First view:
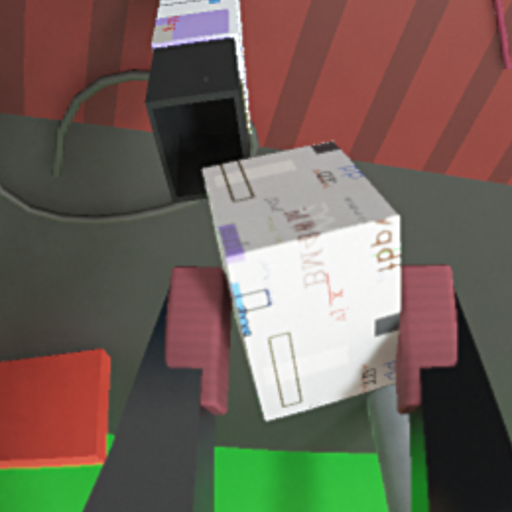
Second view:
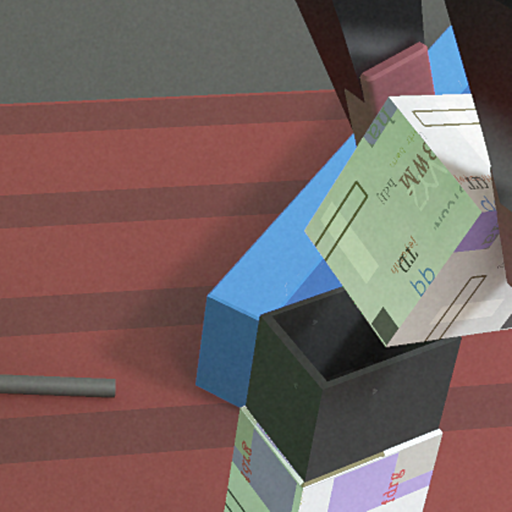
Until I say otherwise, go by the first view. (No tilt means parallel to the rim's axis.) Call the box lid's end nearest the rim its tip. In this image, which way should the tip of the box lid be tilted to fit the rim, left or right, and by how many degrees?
Right, 7.8 degrees
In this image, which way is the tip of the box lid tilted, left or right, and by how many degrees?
Left, 7.8 degrees
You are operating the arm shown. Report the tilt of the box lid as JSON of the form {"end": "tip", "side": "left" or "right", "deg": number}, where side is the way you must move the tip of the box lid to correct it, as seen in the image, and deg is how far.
{"end": "tip", "side": "right", "deg": 7.8}
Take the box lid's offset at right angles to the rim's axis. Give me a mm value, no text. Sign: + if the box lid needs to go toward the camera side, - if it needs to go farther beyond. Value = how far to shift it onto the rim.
1.8
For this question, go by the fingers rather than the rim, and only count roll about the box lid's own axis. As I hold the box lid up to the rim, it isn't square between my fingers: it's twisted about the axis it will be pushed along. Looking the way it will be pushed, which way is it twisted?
Counterclockwise
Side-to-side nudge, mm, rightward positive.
-14.8 mm
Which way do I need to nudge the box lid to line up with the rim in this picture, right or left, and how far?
Left, 14.8 mm
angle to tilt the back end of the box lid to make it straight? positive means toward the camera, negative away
-16.8°
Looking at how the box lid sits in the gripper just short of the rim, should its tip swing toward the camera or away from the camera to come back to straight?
Its tip should swing 16.8° toward the camera.
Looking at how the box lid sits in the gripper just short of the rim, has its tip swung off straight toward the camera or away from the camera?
Its tip has swung 16.8° away from the camera.
